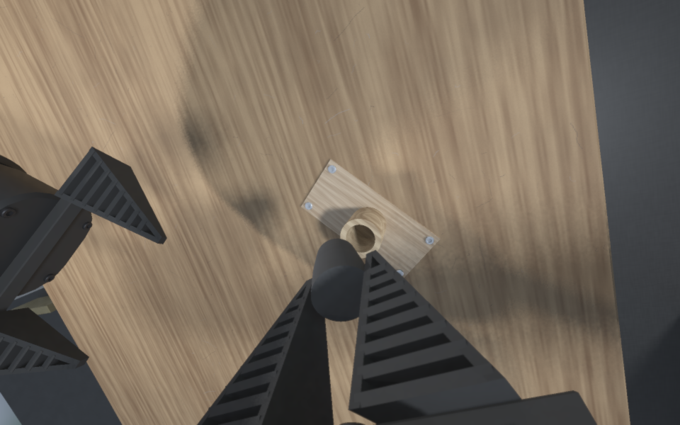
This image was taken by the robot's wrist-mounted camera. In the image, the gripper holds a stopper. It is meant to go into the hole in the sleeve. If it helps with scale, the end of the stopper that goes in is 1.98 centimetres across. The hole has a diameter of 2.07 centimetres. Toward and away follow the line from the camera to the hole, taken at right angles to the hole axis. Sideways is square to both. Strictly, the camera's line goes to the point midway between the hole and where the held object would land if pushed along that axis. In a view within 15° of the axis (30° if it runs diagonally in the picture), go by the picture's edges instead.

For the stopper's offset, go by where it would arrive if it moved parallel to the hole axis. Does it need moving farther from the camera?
Yes.
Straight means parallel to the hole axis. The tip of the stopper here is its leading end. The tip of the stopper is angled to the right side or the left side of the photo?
It is angled to the left side.
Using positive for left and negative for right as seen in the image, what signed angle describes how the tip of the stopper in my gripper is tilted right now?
19°
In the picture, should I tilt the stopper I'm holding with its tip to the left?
No
